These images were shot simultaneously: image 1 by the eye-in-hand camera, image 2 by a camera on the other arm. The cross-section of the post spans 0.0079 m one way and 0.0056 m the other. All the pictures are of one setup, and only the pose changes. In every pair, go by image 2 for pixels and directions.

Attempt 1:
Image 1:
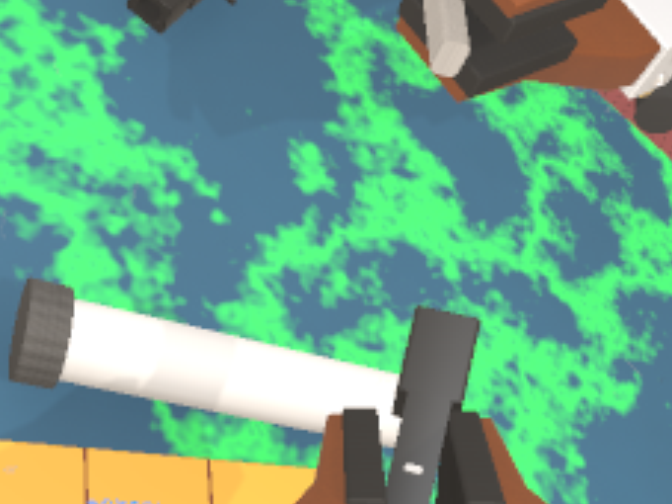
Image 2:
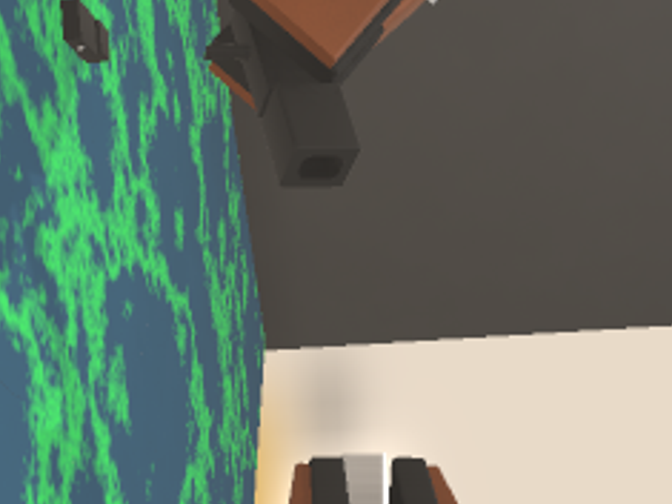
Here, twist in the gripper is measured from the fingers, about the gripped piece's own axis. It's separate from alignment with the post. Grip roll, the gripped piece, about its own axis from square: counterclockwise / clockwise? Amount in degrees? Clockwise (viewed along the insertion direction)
counterclockwise, 1°
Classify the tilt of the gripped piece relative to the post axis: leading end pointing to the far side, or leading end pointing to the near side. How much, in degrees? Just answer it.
near side, 11°
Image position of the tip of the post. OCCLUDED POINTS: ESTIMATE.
(362, 456)
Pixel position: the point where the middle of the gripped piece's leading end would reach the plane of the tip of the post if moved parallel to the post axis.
(318, 459)
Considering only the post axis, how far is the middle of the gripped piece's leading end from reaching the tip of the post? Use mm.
55 mm

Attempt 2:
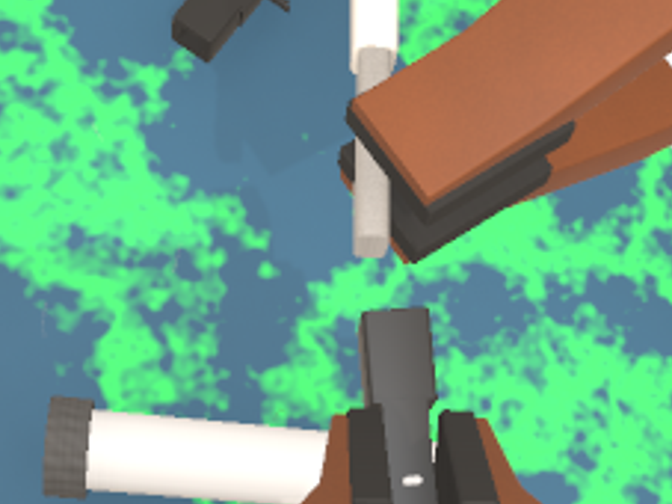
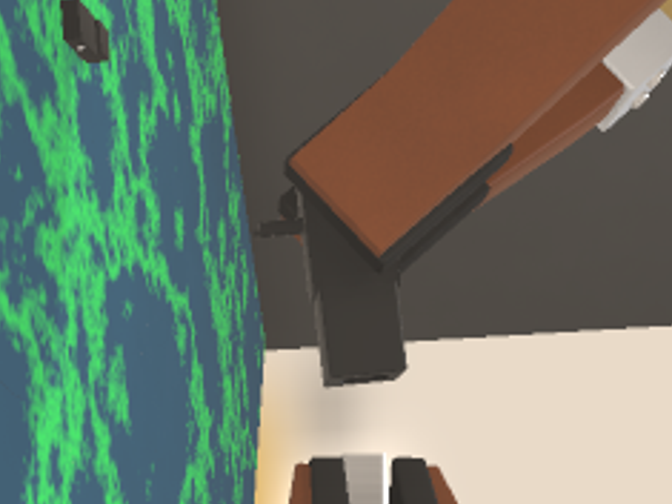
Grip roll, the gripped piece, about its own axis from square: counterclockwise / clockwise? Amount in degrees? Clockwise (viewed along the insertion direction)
0°
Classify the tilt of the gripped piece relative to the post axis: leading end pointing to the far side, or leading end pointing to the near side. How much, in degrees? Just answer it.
far side, 7°
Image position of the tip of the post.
(362, 456)
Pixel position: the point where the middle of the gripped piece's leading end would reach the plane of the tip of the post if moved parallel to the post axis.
(364, 452)
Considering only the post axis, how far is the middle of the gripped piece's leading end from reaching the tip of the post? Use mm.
13 mm

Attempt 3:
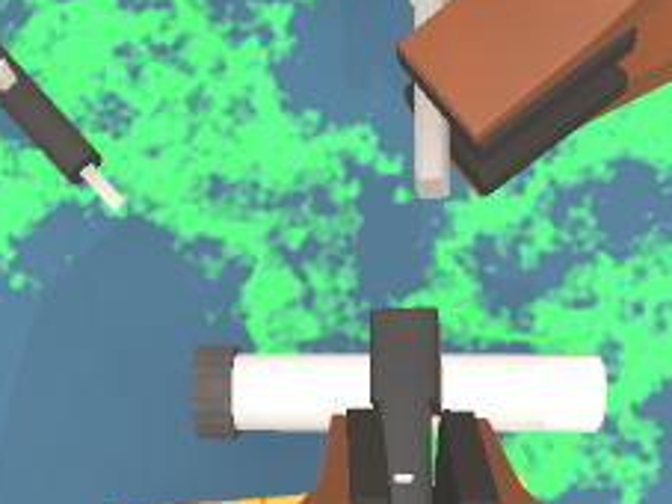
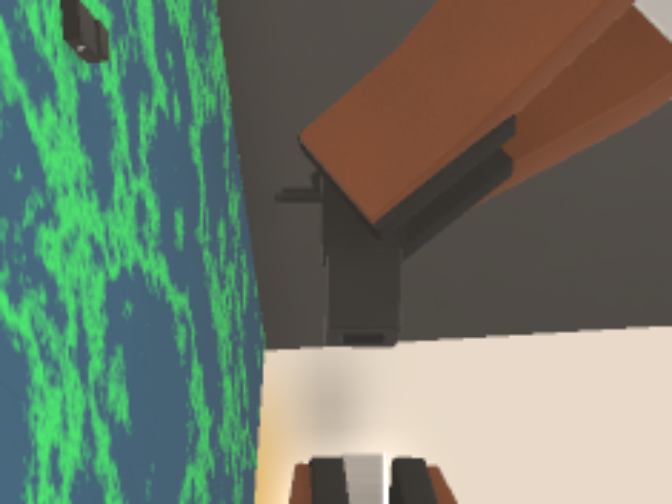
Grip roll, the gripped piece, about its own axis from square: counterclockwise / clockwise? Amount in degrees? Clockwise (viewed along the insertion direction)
counterclockwise, 10°
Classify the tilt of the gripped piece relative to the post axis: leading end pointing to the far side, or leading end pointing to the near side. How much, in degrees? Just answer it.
0°
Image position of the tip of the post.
(362, 456)
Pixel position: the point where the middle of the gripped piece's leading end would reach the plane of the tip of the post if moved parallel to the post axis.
(362, 461)
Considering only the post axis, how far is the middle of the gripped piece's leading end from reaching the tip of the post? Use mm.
23 mm

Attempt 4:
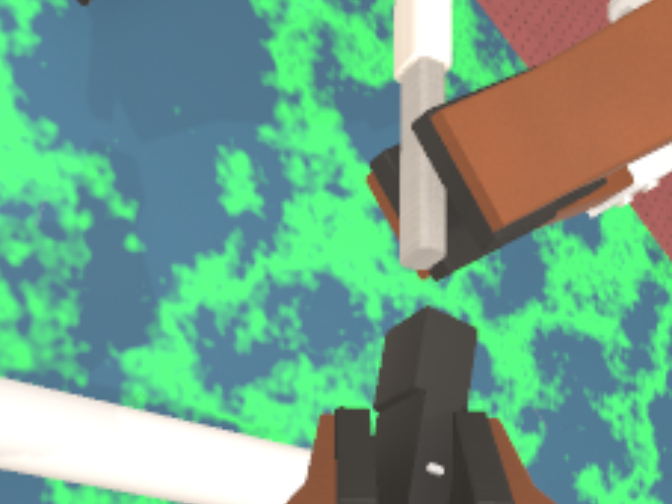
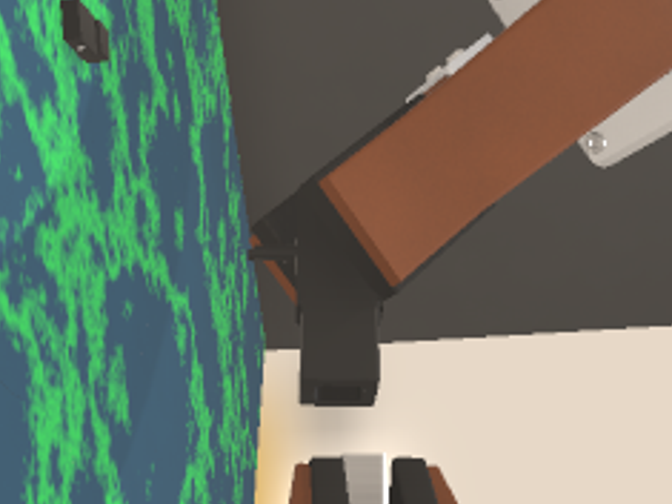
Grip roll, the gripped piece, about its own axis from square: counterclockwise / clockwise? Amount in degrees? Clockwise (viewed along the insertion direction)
clockwise, 28°
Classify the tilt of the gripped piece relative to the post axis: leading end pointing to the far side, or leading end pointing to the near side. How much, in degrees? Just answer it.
near side, 10°
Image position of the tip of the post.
(362, 456)
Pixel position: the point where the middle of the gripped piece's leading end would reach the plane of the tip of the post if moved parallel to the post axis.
(338, 451)
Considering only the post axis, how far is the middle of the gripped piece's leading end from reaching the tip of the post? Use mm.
10 mm
